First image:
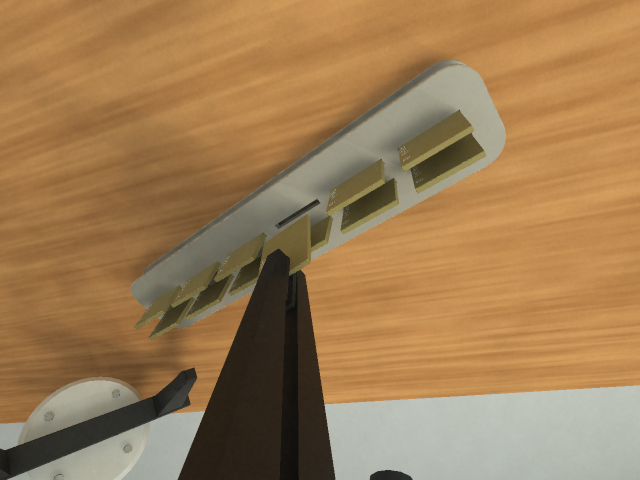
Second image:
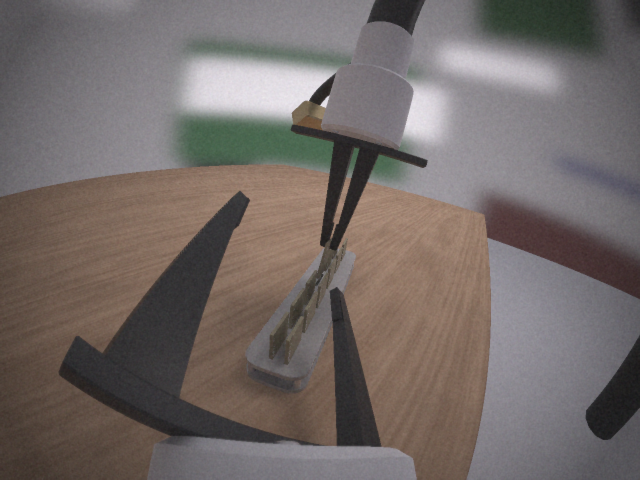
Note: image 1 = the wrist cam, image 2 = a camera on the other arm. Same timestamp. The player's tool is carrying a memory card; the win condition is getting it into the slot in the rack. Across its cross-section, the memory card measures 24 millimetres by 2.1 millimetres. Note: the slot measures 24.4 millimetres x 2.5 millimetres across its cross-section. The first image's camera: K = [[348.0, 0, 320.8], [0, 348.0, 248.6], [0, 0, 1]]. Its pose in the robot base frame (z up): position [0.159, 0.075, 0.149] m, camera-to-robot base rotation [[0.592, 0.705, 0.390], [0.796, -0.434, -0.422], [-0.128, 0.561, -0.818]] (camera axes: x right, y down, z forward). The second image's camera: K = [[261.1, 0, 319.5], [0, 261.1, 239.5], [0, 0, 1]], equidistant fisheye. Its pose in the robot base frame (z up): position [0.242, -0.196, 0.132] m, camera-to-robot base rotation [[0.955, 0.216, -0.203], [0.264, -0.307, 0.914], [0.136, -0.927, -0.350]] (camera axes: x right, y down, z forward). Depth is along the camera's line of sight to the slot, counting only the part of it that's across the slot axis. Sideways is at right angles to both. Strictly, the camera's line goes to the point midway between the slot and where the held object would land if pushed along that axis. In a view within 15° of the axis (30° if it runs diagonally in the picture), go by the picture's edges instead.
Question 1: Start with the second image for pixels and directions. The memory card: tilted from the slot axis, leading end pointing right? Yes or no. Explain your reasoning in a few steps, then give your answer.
Leading end at [320, 274]
30 mm back along its center line: [329, 242]
If it were straight, that would be at [325, 242]
The difference has a component of 4.3 px right
At about 1.19 px/mm, that's 4.3 / 1.19 = 3.6 mm
Its tail end leans asin(3.6 / 30) = 7° that way, so its leading end points left
=> no

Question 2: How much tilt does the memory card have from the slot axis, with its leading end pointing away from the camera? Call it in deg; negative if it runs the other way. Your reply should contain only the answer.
-6

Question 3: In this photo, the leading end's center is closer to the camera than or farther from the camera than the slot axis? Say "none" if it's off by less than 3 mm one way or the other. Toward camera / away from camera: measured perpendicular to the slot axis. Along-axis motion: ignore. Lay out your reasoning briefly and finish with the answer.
The second image: leading end at [320, 274], slot at [319, 279]
The first image: leading end at [286, 230], slot at [297, 214]
Let g be the gap along the axis, d the offset away from the second image's camera, and s the offset to the right in the second image
s ≈ 0.0 mm
In the second image it looks 5.0 mm out along the axis: 0.87 g + 0.49 d = 5.0
In the first image it looks 7.9 mm out along the axis: 0.51 g - 0.8 d + 0.32 s = 7.9
Solving: g = 8.3 mm, d = -4.6 mm
=> closer
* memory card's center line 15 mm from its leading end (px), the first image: [284, 250]
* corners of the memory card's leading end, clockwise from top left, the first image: [264, 243], [307, 213], [310, 217], [267, 246]
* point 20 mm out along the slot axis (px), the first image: [287, 238]
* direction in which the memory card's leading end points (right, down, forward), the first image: [-0.03, -0.57, 0.82]
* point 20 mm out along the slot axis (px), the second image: [322, 260]
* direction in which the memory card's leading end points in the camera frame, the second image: [-0.26, 0.93, 0.25]
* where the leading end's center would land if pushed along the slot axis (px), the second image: [319, 282]
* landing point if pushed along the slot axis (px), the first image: [290, 220]
